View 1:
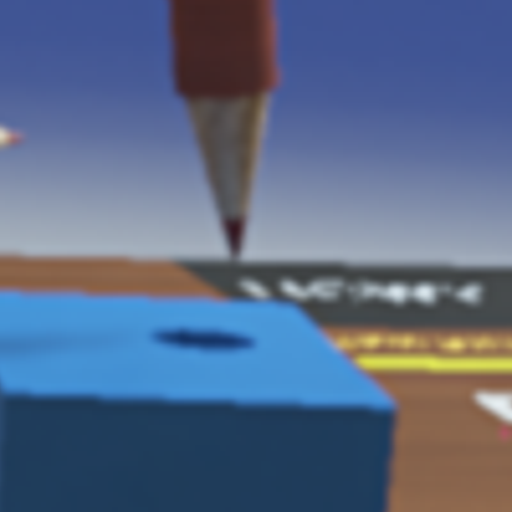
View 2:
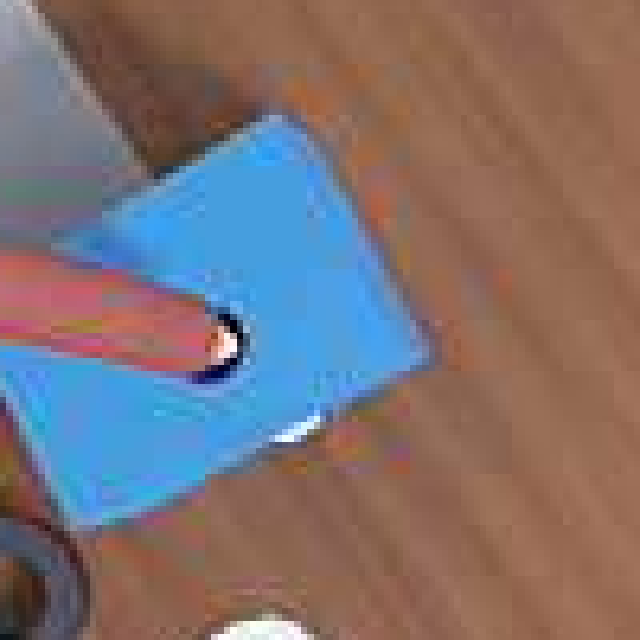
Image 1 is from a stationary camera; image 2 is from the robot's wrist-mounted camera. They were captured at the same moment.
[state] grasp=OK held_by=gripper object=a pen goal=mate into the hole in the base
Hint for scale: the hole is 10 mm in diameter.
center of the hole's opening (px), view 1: (202, 339)
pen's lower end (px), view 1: (235, 255)
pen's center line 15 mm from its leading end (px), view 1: (226, 99)
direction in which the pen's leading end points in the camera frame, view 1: [0.09, 0.94, 0.34]
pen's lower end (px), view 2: (237, 349)
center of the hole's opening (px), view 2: (207, 344)
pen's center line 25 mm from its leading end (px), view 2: (149, 326)
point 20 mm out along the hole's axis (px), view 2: (168, 339)
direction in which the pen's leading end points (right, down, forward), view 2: [0.50, -0.01, 0.87]
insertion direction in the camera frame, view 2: [0.33, -0.09, 0.94]
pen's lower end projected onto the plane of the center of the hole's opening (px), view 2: (249, 351)
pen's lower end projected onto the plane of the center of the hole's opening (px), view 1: (230, 331)
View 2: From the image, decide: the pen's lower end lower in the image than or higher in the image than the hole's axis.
lower
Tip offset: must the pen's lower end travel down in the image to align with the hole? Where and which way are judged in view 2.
no
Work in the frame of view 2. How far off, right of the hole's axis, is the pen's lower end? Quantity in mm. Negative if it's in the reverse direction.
5.4
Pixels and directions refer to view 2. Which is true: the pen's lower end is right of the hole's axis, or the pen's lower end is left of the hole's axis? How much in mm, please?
5.4 mm right
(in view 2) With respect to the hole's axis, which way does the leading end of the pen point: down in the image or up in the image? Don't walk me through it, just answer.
down
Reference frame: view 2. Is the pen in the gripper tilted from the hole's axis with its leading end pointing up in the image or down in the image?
down
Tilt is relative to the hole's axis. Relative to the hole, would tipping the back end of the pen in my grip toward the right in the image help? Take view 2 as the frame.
Yes
